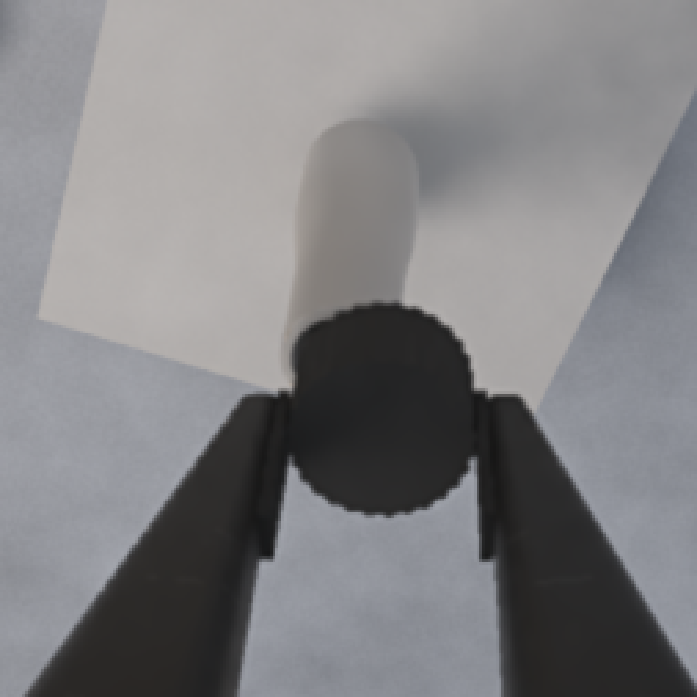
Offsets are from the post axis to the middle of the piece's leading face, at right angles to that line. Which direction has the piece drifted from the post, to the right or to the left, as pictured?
It has drifted to the right.

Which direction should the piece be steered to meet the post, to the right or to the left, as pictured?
It should be steered to the left.

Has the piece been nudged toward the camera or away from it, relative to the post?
Toward it
